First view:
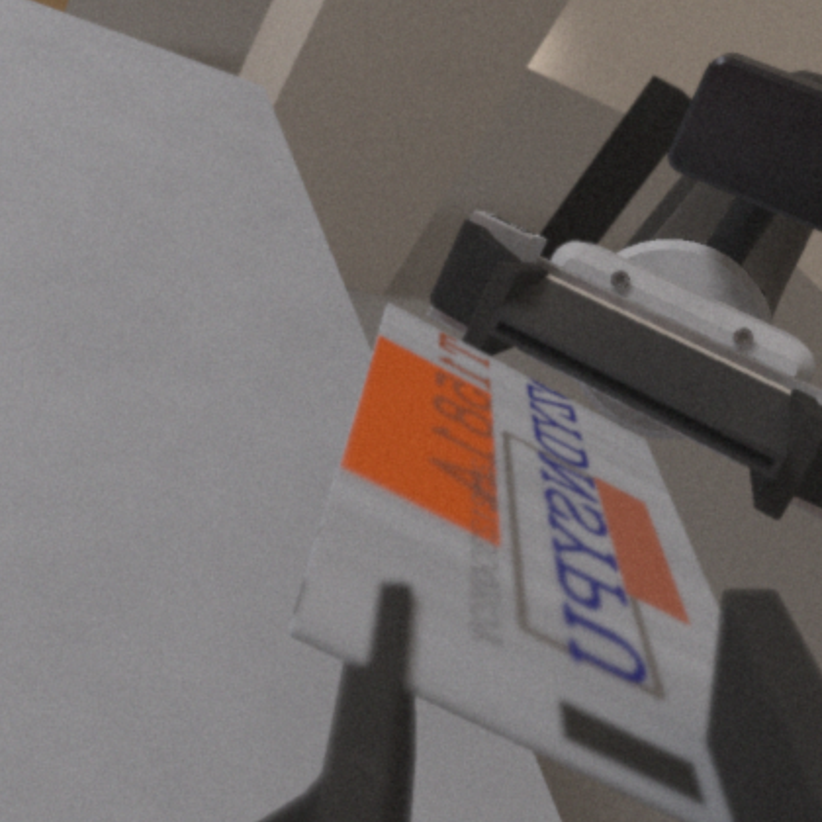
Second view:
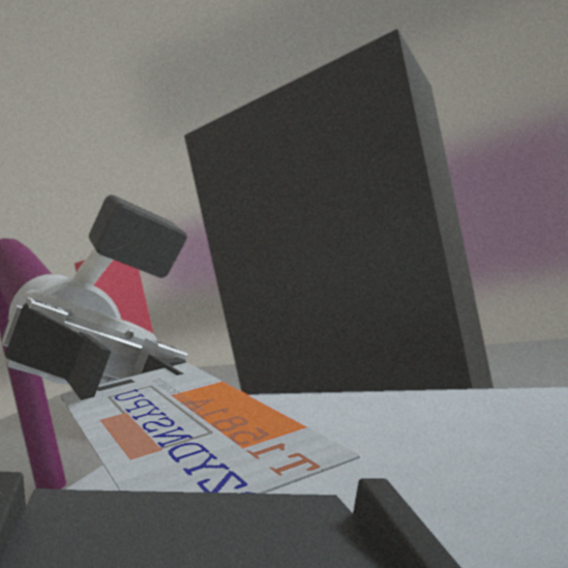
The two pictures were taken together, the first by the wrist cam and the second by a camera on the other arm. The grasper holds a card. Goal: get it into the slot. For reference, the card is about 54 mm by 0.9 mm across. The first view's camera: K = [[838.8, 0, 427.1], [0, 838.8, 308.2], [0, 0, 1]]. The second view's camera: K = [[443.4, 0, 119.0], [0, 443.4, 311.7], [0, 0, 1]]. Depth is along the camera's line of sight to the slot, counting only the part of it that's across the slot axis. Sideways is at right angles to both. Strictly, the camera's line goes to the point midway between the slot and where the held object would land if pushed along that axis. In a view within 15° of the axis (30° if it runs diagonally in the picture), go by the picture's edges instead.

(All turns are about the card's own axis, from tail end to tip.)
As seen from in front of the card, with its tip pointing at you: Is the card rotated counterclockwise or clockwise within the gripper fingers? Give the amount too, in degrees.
counterclockwise, 29 degrees
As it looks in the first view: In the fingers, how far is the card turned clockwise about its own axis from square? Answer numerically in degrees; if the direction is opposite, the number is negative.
29
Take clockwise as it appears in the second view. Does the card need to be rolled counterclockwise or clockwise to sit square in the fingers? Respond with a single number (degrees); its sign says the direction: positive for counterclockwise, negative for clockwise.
-29
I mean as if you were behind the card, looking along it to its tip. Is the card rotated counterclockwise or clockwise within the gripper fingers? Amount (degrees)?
clockwise, 29 degrees
